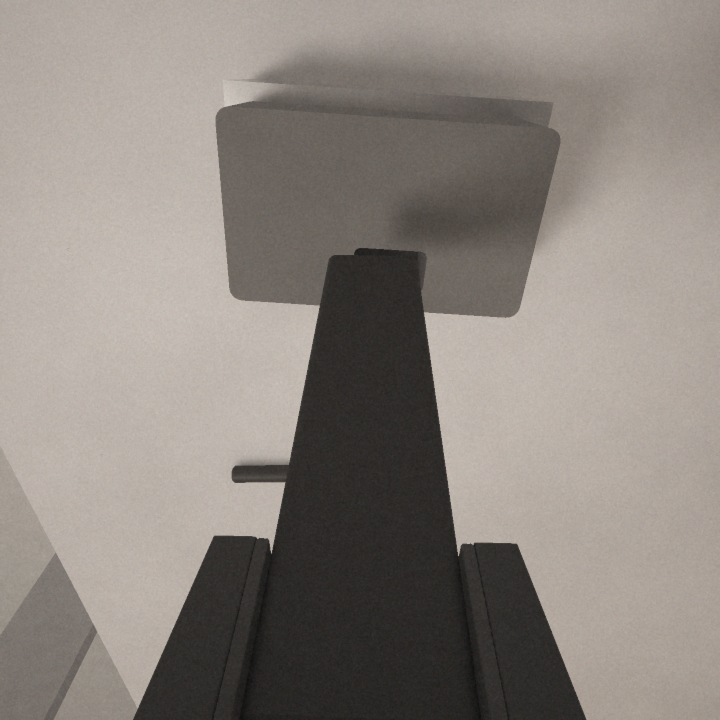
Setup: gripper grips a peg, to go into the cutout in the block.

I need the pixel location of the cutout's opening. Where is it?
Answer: (389, 270)
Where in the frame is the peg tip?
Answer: (372, 277)
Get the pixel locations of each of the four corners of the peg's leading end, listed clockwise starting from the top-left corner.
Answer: (332, 256), (413, 258), (410, 298), (333, 296)
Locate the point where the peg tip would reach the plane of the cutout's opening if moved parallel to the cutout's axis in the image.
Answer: (372, 245)
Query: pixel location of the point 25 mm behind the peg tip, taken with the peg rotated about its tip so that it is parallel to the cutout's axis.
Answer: (371, 321)
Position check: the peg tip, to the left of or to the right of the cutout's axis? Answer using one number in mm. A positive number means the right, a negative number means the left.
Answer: -5
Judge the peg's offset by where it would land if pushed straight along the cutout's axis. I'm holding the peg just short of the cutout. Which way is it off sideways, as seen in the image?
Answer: Left.
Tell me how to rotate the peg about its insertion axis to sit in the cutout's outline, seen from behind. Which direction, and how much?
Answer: Clockwise, 3 degrees
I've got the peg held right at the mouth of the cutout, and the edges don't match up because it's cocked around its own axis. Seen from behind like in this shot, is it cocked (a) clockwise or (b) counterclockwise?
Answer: b
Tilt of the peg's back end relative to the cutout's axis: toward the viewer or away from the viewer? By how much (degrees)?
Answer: 6° away
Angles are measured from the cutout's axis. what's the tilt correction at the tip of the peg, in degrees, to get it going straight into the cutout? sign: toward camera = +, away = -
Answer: -6°
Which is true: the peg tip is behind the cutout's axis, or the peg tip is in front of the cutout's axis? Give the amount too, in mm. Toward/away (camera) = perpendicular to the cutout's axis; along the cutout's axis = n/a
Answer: 8 mm in front
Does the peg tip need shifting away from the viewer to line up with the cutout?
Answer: yes
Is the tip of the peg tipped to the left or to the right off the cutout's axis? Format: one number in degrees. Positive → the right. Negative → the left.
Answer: 1
